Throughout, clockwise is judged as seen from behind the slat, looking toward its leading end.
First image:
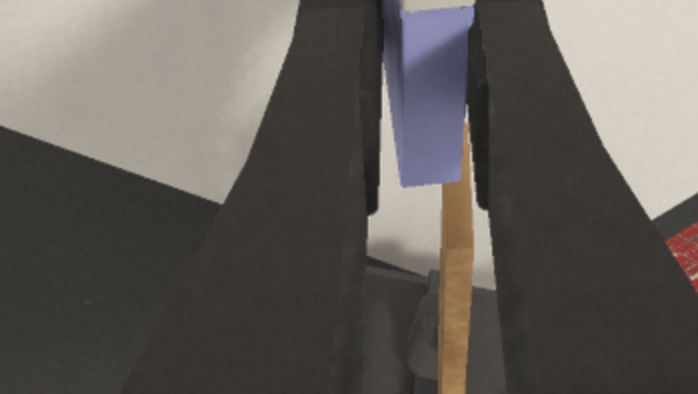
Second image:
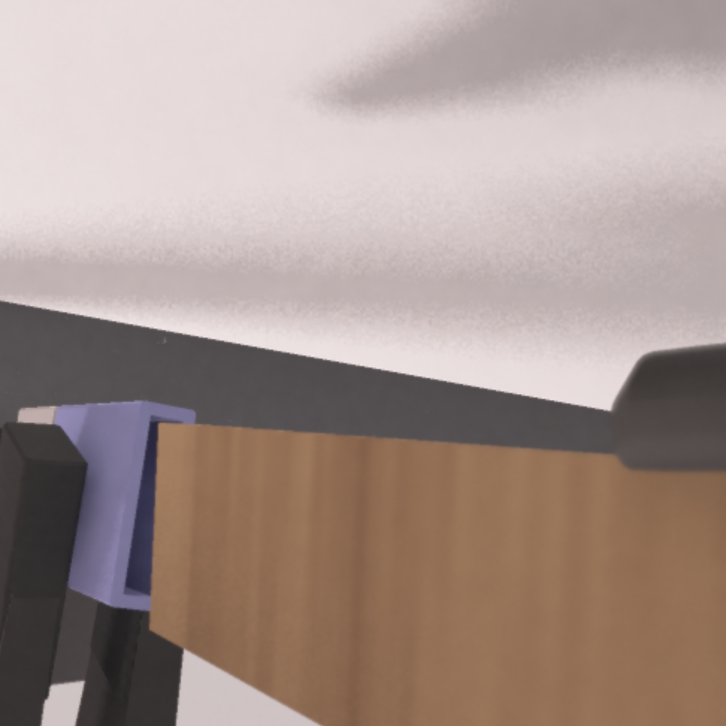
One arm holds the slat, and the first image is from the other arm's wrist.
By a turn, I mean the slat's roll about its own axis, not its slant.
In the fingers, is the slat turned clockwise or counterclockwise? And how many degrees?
clockwise, 9 degrees
